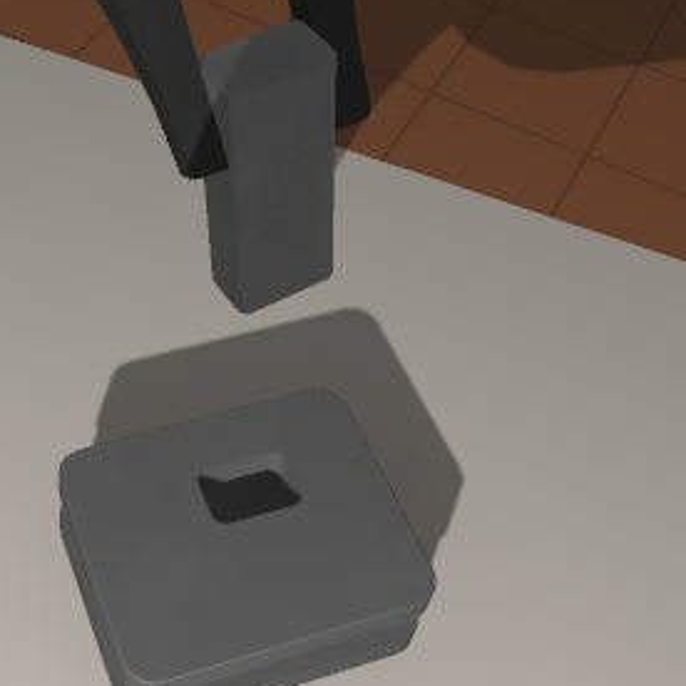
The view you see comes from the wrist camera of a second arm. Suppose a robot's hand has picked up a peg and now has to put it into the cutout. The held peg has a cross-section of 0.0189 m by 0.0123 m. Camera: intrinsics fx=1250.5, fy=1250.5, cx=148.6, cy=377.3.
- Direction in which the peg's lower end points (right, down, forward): [0.10, 0.65, 0.76]
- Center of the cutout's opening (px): (249, 487)
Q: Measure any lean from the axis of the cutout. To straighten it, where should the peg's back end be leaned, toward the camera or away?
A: It should be leaned toward the camera.
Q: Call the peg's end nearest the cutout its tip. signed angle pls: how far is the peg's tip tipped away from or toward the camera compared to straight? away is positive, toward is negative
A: -2°
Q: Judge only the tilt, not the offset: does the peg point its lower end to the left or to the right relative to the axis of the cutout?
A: Right
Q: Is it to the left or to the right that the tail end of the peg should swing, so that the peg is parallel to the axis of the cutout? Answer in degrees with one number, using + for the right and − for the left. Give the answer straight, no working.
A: 8
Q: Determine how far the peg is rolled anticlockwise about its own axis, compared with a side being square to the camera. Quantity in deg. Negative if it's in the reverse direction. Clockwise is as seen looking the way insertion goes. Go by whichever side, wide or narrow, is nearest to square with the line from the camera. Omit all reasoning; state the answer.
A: 29
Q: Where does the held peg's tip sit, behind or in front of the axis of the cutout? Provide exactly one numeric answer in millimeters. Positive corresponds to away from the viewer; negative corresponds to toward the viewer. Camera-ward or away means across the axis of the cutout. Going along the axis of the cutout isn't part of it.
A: -4.3
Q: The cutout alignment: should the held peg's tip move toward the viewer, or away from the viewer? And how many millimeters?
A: 4.3 mm away
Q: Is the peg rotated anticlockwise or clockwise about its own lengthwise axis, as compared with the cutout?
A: Anticlockwise
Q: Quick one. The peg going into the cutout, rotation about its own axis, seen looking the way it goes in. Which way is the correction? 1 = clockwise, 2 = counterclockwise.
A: 1
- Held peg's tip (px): (272, 274)
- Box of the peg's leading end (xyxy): [208, 234, 337, 317]
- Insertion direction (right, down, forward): [-0.04, 0.60, 0.80]
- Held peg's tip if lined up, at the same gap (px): (293, 260)
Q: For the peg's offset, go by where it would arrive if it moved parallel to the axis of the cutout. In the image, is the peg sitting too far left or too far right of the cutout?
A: Left
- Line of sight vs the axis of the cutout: 32°
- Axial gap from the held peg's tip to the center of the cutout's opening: 76.7 mm
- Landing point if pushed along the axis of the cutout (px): (232, 500)
